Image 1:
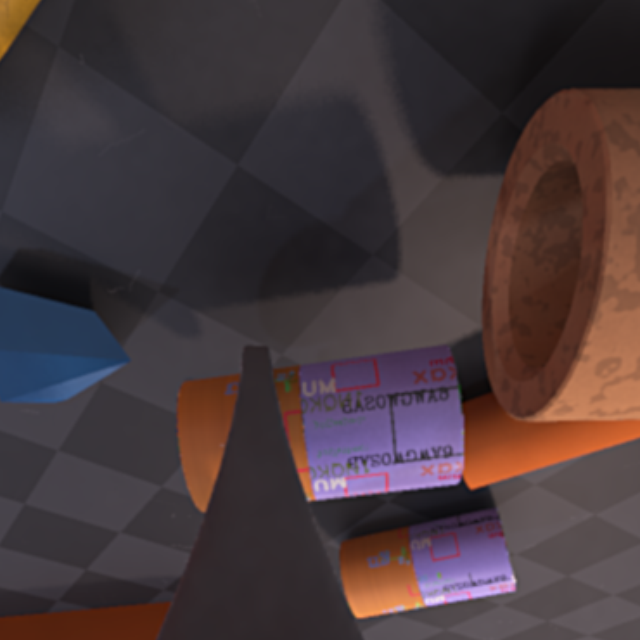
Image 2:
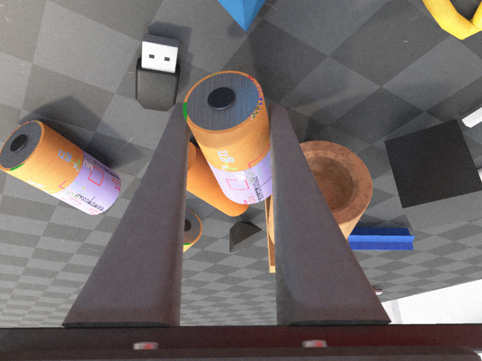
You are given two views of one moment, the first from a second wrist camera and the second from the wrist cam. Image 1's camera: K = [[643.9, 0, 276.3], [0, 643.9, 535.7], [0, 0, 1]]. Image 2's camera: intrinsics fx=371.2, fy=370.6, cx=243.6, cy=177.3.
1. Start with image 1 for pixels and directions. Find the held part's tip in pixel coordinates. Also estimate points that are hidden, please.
(451, 415)

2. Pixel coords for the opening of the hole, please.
(530, 270)

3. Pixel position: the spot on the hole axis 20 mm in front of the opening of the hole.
(393, 271)

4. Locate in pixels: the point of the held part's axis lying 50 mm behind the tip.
(195, 447)

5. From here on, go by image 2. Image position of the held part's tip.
(249, 177)

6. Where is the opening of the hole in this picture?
(322, 180)

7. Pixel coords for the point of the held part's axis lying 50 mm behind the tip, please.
(222, 100)

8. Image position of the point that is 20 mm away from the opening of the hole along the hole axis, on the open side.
(330, 155)

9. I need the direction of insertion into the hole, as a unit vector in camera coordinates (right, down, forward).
[0.02, 0.50, 0.87]

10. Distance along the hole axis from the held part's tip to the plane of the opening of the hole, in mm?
3.8 mm

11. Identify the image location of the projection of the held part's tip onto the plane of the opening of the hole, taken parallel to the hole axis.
(249, 181)

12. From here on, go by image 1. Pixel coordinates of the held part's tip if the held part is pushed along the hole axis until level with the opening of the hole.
(471, 414)

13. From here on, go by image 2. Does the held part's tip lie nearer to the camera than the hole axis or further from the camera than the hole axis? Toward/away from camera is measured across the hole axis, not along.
Nearer

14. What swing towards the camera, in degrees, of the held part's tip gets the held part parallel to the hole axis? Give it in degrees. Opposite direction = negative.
2

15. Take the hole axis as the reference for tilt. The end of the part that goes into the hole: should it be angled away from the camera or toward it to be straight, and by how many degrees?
Toward the camera, 2°

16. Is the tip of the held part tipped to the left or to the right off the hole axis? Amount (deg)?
Right, 9°

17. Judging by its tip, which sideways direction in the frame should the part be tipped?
Left

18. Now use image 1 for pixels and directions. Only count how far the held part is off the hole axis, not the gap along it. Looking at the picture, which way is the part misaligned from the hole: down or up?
Down

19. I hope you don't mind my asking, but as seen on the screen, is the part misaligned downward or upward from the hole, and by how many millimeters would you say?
Downward, 22.8 mm

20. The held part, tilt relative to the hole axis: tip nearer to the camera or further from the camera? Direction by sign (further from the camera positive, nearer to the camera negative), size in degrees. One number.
-7

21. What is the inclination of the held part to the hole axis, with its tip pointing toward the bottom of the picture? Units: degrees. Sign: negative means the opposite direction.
-7

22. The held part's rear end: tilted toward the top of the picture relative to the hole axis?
No
